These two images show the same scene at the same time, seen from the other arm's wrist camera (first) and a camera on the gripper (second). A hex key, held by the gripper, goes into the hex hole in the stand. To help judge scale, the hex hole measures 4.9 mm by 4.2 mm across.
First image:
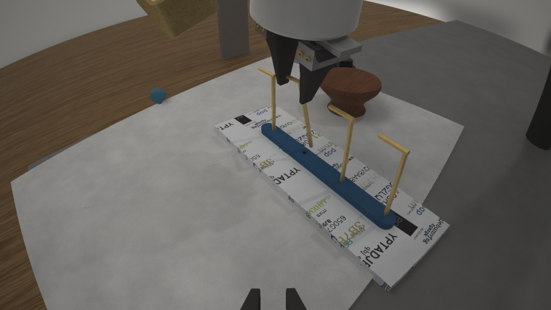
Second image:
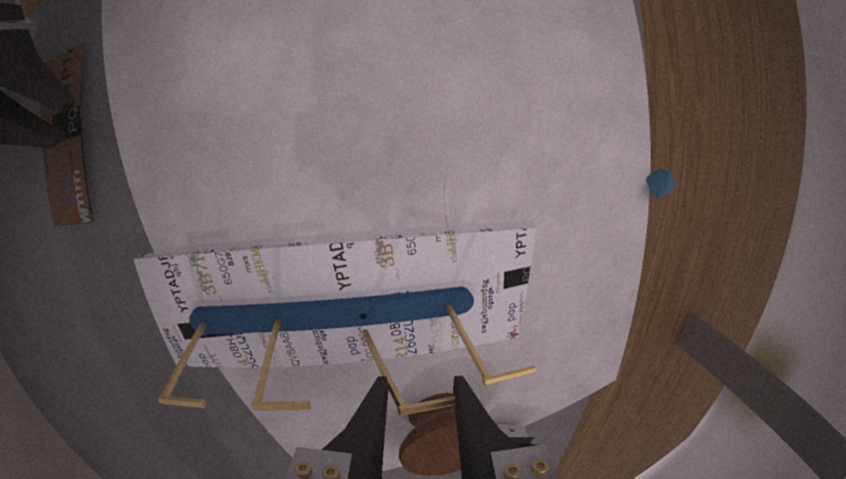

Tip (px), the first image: (311, 146)
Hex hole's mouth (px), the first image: (304, 152)
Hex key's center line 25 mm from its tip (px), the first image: (307, 124)
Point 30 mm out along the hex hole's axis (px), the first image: (306, 126)
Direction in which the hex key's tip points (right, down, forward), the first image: [0.20, 0.81, 0.54]
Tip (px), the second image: (364, 331)
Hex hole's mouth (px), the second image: (363, 316)
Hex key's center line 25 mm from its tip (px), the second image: (376, 354)
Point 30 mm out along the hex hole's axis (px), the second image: (366, 350)
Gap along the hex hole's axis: 3.4 mm
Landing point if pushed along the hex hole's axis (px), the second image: (364, 328)
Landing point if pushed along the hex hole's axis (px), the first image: (311, 149)

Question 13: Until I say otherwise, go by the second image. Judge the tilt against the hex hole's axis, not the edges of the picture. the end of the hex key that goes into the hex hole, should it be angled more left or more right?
right

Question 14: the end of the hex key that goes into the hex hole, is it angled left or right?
left

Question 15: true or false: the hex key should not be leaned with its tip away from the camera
true

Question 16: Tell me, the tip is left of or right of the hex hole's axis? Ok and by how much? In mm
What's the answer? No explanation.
0.1 mm right

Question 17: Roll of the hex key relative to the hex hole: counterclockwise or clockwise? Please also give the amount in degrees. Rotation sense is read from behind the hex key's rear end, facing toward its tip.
Unclear from this view: somewhere between 17.0 degrees clockwise and 22.0 degrees counterclockwise. I'd look again from closer, or from another side.

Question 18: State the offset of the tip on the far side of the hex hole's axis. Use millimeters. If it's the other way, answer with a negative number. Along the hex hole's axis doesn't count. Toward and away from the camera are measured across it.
8.5

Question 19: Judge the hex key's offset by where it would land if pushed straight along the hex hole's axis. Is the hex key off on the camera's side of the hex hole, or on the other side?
the other side

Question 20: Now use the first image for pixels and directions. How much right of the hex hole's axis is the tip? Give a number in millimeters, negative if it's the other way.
6.2

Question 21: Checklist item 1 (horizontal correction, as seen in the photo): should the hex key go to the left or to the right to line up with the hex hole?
Left
